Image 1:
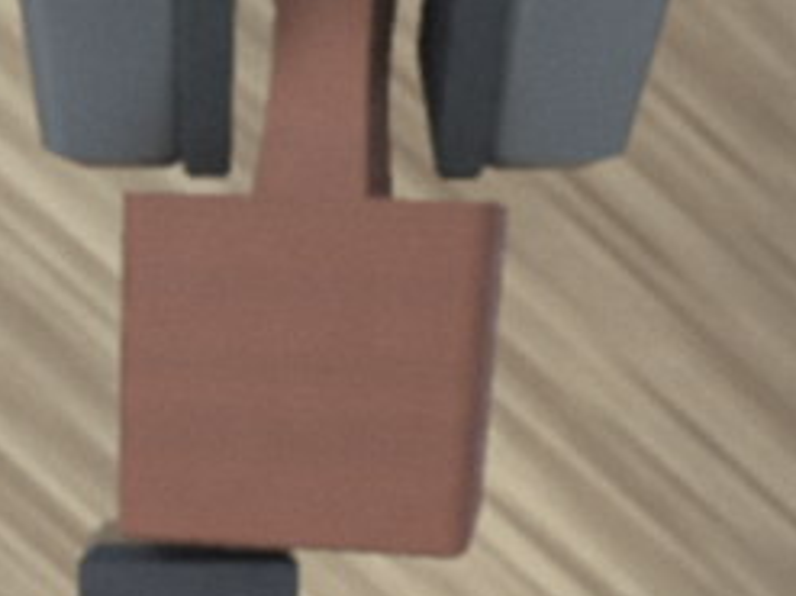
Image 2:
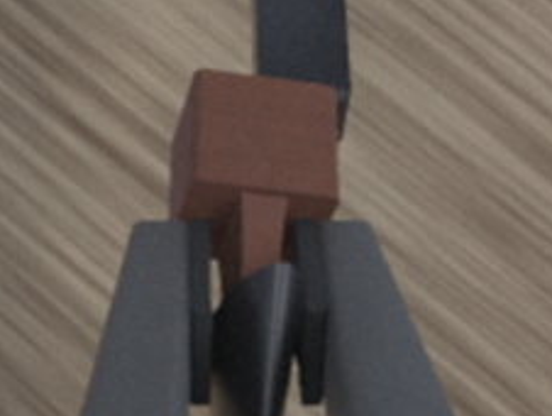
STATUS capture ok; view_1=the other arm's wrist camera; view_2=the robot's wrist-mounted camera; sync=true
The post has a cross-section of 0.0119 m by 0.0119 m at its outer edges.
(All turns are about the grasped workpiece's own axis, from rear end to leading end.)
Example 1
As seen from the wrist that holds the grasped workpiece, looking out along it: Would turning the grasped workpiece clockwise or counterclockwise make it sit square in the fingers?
Counterclockwise
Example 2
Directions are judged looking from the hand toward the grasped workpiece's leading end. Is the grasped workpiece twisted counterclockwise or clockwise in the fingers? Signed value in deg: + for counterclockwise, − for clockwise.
-11
